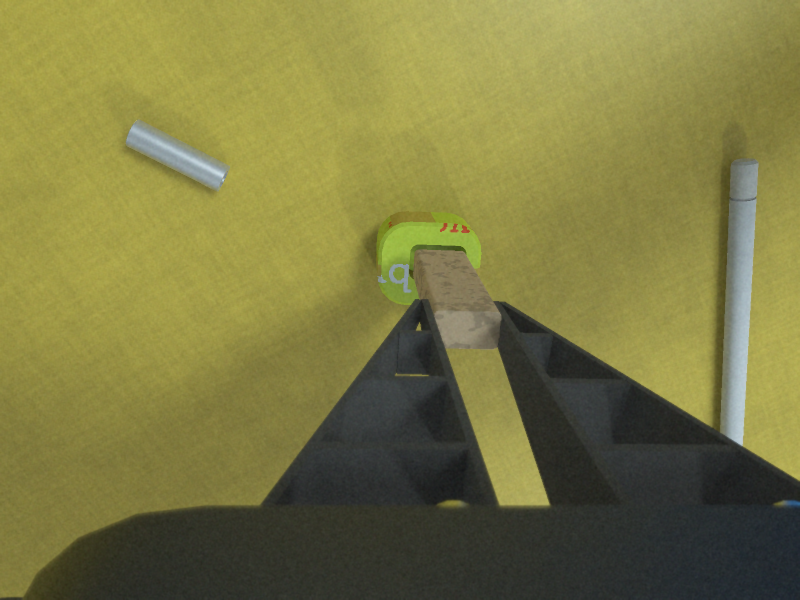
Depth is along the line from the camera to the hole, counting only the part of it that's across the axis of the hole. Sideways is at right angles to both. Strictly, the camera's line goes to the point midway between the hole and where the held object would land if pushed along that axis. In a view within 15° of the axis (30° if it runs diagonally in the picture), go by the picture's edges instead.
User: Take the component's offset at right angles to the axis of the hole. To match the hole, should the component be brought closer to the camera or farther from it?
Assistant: Farther

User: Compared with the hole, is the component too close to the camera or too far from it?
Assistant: Too close
